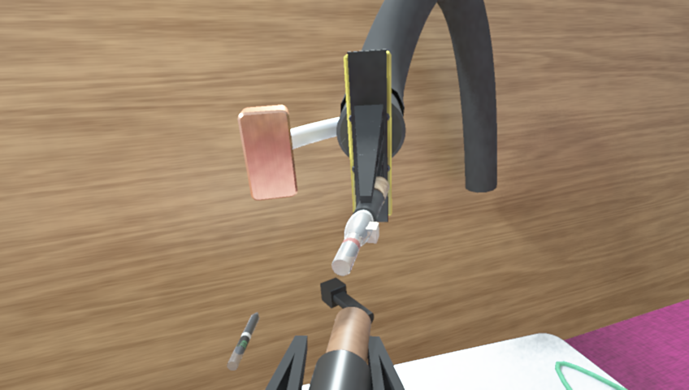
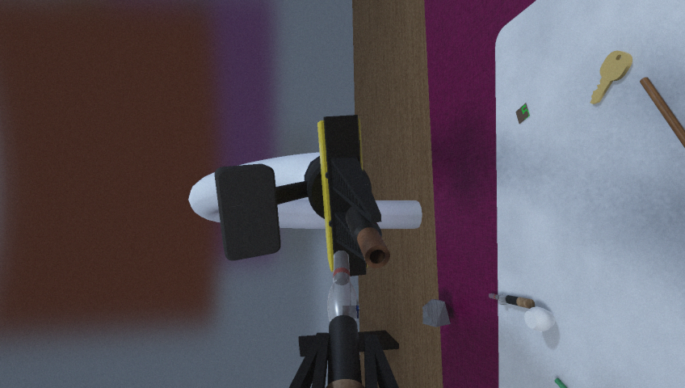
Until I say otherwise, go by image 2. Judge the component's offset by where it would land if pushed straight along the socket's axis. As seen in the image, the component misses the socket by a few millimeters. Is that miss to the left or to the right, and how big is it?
To the left, 13.0 mm
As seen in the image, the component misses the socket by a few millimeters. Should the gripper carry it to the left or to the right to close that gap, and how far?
To the right, 13.0 mm
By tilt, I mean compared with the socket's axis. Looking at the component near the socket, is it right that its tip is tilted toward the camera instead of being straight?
Yes
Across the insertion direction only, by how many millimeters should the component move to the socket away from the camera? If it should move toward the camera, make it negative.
+8.3 mm
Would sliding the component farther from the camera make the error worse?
No
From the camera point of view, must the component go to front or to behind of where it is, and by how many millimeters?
To behind, 8.3 mm
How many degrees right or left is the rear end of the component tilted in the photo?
8° left.
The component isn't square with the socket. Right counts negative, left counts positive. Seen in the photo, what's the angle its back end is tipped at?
8°
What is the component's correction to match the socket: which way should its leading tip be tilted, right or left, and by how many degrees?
Left, 8 degrees
